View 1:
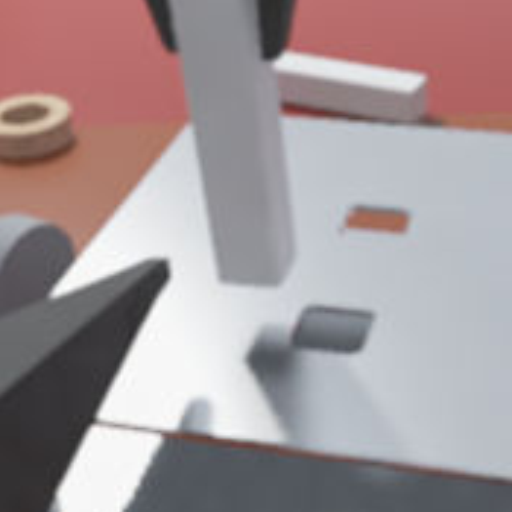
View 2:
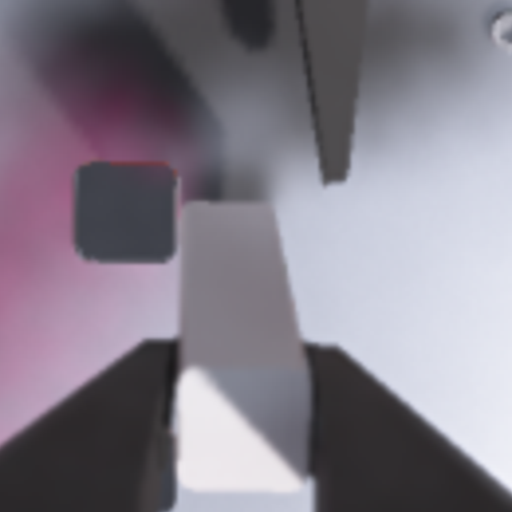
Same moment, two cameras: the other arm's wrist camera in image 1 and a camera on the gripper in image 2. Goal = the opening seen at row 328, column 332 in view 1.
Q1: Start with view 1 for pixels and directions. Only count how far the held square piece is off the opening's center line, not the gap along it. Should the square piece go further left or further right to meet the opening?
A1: right
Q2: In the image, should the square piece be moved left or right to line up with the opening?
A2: Right
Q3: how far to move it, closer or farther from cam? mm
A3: closer, 6 mm
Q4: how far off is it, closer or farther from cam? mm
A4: farther, 6 mm
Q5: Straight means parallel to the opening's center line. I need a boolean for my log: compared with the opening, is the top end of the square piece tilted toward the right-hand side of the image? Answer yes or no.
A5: no
